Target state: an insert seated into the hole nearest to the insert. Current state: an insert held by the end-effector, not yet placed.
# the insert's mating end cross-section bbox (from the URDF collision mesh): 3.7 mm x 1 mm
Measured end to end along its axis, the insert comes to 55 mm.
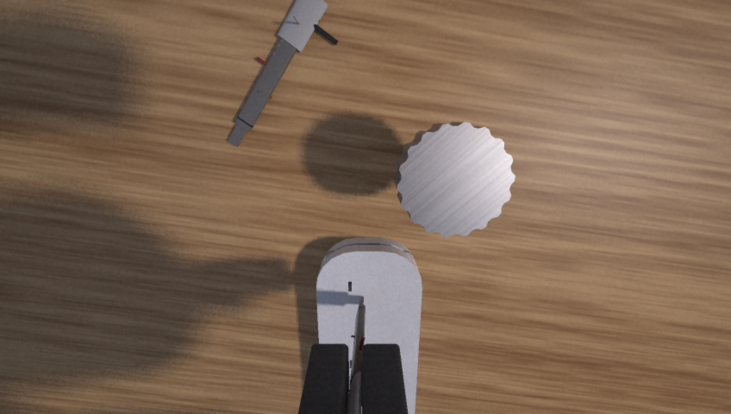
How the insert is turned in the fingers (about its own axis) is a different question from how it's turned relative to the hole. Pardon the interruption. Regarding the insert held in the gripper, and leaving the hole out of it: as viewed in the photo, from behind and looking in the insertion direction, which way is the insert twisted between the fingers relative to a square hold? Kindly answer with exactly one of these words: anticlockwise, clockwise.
clockwise
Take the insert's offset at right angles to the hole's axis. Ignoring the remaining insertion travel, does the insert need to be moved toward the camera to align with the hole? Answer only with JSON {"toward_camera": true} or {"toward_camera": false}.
{"toward_camera": true}
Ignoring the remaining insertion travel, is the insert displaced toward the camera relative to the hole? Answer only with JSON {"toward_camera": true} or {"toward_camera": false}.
{"toward_camera": false}
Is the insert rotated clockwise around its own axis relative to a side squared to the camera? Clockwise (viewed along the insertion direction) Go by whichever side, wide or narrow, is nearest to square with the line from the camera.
yes
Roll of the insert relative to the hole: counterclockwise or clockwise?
clockwise
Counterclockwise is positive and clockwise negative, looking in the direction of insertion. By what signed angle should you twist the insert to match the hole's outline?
+13.4°
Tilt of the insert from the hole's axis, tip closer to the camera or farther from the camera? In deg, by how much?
2.9° farther
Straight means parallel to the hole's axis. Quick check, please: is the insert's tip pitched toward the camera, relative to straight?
No
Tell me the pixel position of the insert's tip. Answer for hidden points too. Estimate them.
(361, 300)
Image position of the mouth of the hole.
(349, 286)
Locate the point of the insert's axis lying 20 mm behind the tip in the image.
(359, 335)
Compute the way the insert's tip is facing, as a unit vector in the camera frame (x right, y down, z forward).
[0.02, -0.23, 0.97]
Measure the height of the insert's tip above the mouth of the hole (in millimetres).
0.2
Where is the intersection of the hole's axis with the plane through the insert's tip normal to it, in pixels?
(349, 287)
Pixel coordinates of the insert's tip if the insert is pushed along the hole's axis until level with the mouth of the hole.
(361, 300)
